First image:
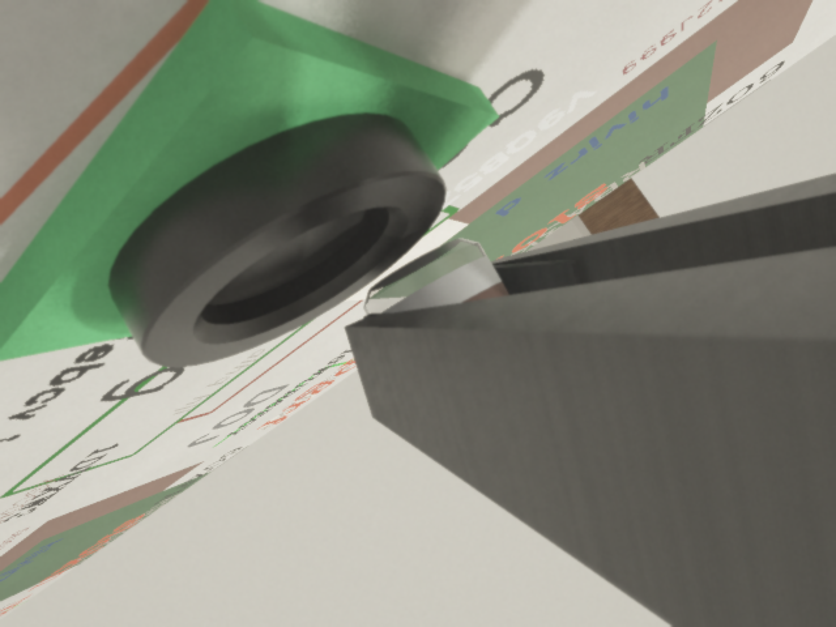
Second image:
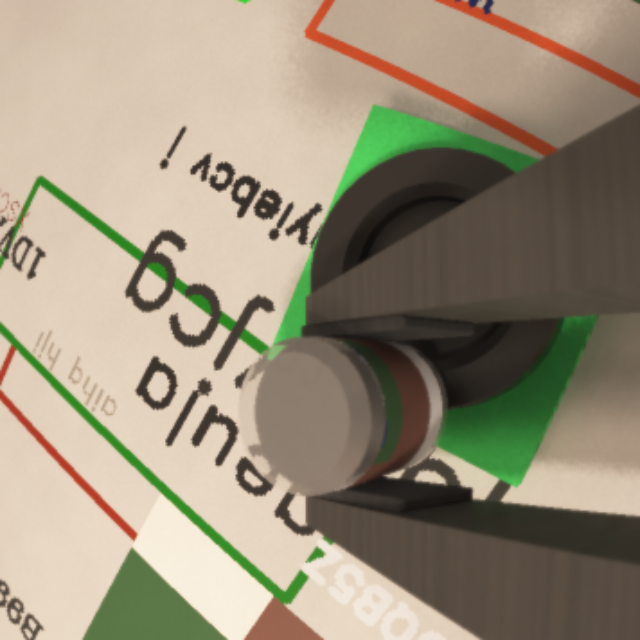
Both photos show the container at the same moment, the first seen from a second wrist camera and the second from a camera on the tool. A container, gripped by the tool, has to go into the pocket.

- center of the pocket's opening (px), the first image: (306, 279)
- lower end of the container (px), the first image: (415, 265)
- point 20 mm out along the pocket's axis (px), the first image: (382, 405)
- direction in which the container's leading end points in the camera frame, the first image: [-0.49, -0.87, 0.04]
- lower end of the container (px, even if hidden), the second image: (393, 405)
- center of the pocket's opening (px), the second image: (430, 275)
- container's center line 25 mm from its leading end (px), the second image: (311, 415)
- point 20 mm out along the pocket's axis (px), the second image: (391, 255)
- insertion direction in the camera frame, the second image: [0.42, -0.01, 0.91]
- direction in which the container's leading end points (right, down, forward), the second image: [0.53, -0.04, 0.84]
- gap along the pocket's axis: 2 mm
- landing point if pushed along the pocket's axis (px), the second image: (397, 405)
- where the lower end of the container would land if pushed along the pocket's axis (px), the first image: (407, 253)

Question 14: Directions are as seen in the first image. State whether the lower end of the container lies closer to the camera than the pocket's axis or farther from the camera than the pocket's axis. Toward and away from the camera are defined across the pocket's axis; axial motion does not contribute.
farther

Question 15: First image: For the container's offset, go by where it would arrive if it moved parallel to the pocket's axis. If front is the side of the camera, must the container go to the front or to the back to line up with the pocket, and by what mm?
To the front, 17 mm.

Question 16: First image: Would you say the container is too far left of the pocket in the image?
No

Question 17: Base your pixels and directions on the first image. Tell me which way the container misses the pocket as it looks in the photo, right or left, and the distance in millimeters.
Right, 15 millimeters

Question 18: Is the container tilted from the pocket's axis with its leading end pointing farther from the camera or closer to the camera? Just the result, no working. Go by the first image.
closer

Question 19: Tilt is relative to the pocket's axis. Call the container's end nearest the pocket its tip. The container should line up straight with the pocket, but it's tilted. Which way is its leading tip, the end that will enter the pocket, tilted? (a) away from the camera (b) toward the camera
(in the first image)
b

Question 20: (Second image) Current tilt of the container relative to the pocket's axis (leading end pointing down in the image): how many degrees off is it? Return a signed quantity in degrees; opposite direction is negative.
-3

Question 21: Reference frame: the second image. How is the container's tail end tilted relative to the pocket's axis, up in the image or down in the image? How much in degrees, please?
down, 3 degrees
